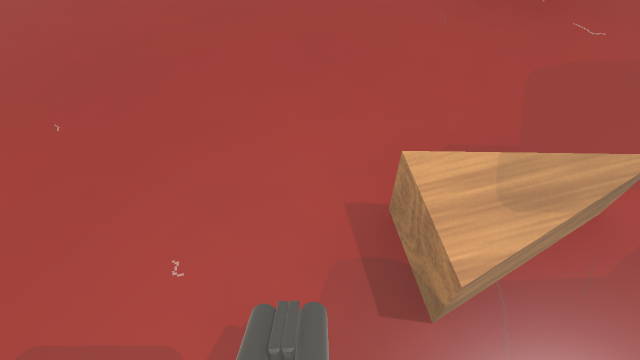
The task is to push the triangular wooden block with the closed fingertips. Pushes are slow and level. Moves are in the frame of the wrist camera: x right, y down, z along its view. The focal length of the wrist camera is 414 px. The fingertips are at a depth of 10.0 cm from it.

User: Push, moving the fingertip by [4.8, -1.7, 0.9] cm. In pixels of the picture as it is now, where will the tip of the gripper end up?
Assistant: [474, 259]

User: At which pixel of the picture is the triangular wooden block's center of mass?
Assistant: [491, 221]

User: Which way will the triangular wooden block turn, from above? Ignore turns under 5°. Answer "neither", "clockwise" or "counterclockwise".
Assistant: counterclockwise

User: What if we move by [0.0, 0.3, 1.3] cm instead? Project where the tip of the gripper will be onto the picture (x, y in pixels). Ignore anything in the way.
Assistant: [294, 329]

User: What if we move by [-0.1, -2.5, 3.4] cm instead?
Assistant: [295, 219]

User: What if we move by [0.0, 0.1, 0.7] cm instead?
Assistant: [292, 330]

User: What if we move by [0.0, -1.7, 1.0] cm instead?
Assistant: [293, 258]
